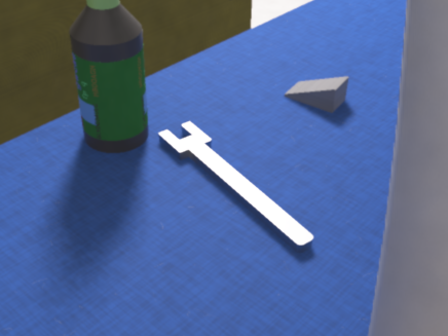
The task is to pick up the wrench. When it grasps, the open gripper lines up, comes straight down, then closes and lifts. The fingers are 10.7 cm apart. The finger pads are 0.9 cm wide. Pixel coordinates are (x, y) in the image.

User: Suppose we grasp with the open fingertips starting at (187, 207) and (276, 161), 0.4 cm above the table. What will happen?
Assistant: It's held firmly, and lifts cleanly.
